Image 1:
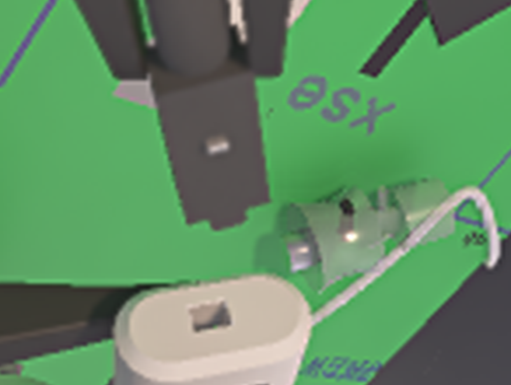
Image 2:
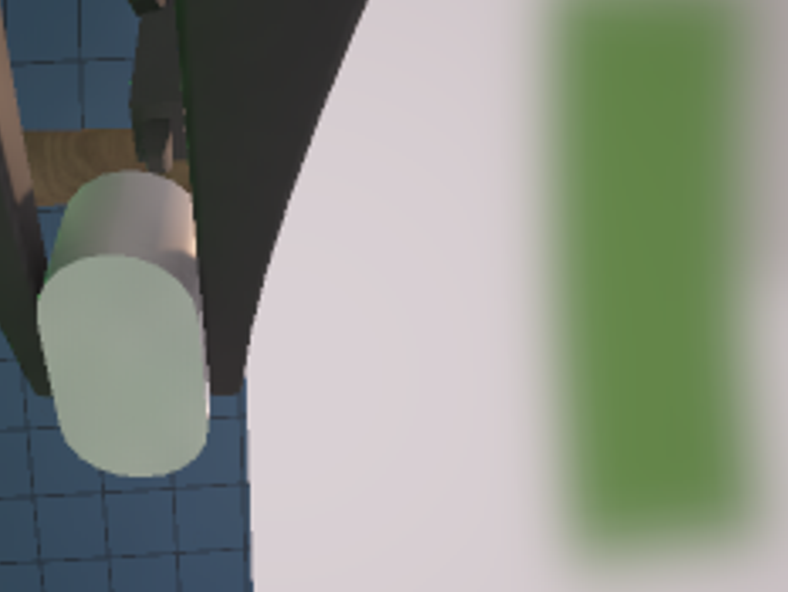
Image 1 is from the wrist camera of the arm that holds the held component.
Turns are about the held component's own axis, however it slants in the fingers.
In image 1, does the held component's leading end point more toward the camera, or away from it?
away
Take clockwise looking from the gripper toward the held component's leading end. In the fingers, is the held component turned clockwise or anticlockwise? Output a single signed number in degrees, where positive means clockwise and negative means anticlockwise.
-18
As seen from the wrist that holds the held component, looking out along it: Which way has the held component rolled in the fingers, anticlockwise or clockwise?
anticlockwise
